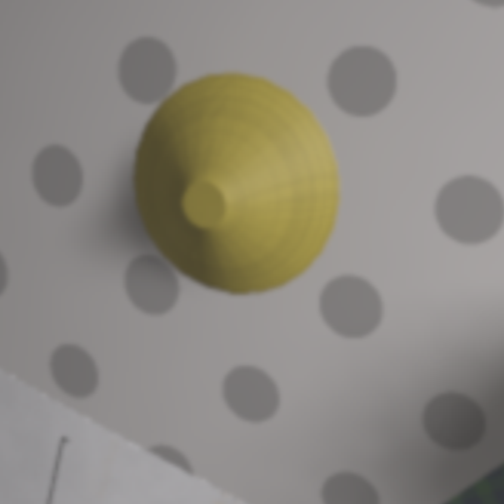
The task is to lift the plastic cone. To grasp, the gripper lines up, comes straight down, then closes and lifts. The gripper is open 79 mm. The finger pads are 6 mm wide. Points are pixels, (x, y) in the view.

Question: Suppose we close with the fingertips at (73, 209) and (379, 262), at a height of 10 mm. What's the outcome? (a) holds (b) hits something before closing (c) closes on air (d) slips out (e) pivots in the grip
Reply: d
